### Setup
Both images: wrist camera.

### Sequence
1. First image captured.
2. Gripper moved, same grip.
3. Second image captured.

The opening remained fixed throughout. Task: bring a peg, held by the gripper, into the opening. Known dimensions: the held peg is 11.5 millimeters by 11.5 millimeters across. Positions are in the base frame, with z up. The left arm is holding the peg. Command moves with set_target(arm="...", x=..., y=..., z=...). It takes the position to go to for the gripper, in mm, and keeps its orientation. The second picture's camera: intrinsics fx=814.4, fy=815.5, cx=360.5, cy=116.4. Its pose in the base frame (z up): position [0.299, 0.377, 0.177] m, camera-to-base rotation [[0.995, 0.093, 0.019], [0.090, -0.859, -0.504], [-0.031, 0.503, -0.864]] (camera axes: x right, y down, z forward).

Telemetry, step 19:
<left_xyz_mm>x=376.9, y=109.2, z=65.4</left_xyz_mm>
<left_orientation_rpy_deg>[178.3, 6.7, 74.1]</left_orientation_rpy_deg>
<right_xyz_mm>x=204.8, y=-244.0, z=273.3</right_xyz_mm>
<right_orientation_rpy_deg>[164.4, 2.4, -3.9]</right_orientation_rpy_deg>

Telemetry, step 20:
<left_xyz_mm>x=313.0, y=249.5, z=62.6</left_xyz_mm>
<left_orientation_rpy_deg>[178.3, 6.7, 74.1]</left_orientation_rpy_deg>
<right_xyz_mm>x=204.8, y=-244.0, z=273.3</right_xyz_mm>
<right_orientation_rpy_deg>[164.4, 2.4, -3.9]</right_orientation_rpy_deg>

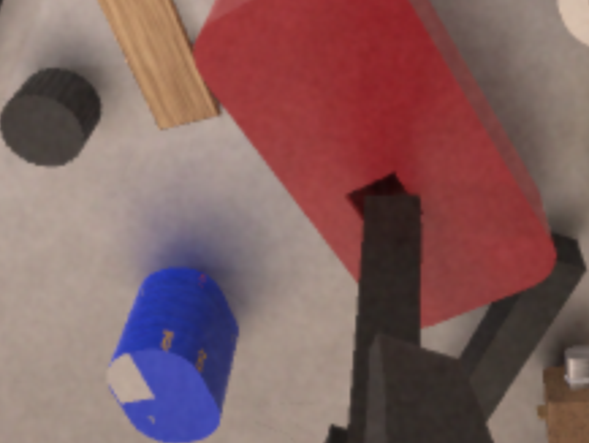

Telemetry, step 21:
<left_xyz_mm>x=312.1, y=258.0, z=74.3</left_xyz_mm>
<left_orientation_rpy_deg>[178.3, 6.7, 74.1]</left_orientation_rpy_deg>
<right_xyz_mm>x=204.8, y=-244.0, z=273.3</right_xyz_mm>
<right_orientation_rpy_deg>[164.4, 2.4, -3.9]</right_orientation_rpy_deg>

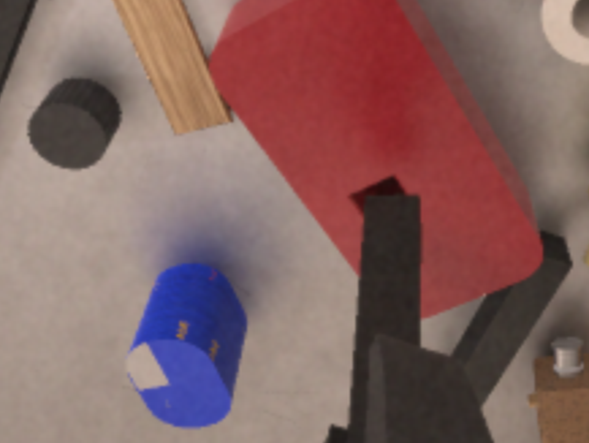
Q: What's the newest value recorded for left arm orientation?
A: [178.3, 6.7, 74.1]
